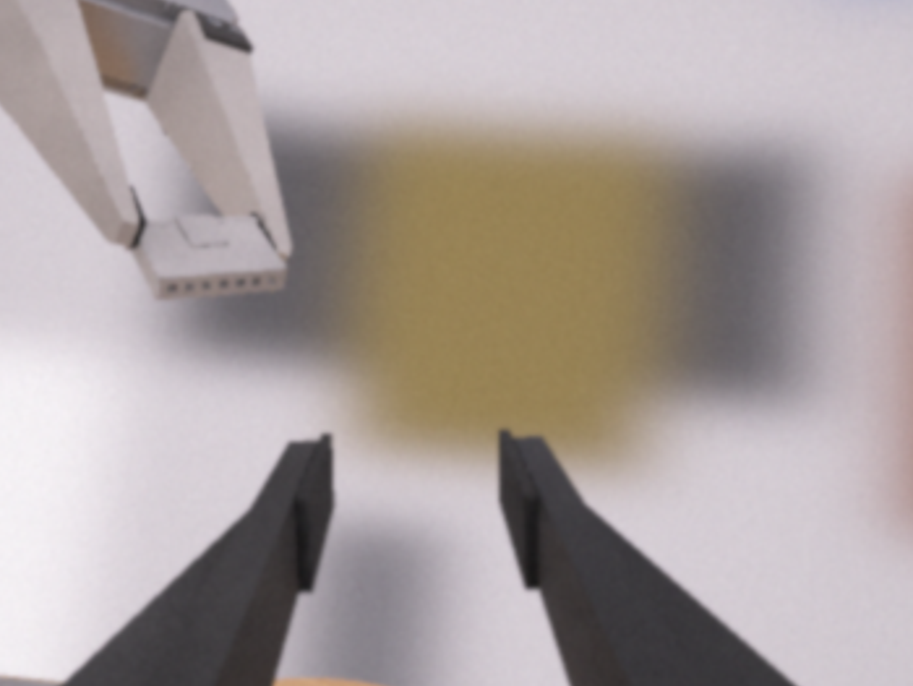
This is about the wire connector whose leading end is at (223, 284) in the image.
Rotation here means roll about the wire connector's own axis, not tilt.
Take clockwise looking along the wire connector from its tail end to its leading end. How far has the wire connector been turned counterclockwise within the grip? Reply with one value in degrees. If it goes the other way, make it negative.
-14

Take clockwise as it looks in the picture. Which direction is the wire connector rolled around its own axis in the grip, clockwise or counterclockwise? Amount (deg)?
14° counterclockwise

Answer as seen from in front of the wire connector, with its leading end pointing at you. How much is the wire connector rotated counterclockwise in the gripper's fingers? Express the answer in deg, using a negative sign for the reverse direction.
14

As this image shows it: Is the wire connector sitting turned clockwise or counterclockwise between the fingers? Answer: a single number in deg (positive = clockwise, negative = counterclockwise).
-14
